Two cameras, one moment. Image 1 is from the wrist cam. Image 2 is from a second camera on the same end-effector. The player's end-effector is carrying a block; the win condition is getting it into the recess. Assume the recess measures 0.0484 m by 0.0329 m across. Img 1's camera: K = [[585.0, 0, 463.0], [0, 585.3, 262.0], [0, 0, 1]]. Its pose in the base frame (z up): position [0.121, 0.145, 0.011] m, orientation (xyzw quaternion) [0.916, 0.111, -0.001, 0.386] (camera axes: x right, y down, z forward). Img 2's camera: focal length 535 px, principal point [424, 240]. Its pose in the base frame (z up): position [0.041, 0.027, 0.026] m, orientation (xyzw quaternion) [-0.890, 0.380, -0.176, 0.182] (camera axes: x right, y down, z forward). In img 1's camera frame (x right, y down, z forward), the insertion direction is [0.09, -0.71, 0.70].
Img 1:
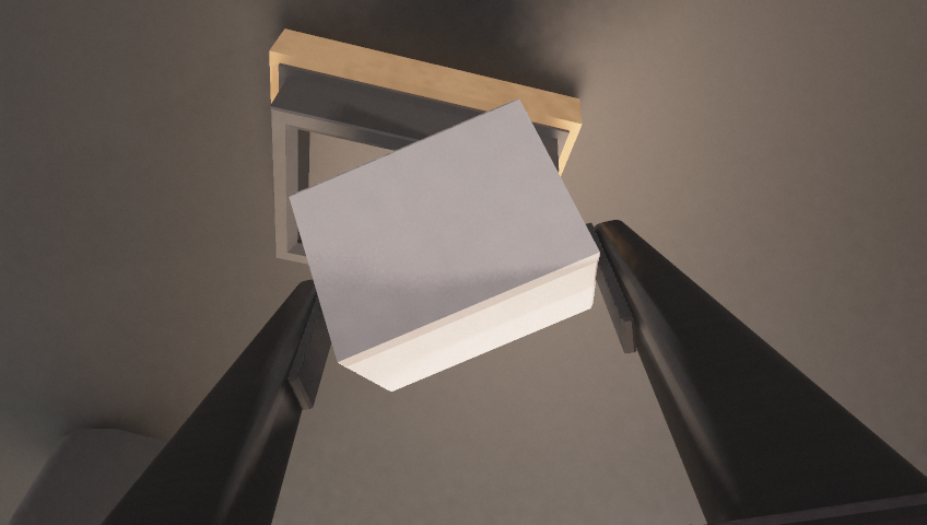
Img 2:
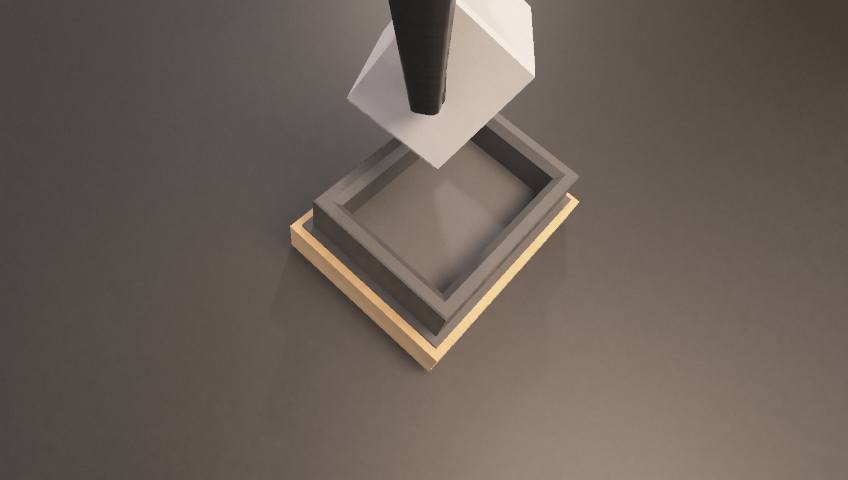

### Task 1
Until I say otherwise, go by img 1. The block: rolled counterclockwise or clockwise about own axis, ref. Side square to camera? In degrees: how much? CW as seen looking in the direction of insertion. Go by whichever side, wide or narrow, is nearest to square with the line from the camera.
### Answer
Counterclockwise, 2°

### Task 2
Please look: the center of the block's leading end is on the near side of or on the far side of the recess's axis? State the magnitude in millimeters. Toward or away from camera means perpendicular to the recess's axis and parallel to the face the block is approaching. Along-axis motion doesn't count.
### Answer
Near side, 22 mm

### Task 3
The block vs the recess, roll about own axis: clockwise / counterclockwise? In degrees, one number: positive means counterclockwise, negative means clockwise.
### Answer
25

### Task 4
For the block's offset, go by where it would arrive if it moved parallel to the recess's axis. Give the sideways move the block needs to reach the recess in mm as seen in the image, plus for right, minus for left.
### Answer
-2 mm

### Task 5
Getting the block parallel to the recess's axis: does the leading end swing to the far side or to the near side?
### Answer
Far side

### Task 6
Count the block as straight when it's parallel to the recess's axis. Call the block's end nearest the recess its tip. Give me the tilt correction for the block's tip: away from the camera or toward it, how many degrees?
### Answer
Away from the camera, 14°
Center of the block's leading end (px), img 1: [420, 181]
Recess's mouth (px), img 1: [403, 219]
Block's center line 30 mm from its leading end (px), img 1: [480, 328]
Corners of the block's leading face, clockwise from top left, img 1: [295, 193], [513, 100], [522, 171], [344, 247]
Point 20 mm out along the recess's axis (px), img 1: [387, 285]
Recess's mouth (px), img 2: [455, 187]
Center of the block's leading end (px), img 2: [406, 96]
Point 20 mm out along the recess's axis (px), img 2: [475, 138]
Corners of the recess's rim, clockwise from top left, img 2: [342, 201], [464, 102], [556, 174], [443, 290]
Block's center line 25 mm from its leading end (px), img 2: [475, 18]
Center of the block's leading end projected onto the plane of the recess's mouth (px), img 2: [398, 130]
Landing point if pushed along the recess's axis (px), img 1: [429, 141]

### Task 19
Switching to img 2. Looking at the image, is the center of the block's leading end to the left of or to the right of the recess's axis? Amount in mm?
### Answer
Left, 18 mm

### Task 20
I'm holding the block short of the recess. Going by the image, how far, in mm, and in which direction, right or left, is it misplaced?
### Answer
18 mm, left

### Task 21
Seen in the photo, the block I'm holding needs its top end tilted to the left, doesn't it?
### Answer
Yes
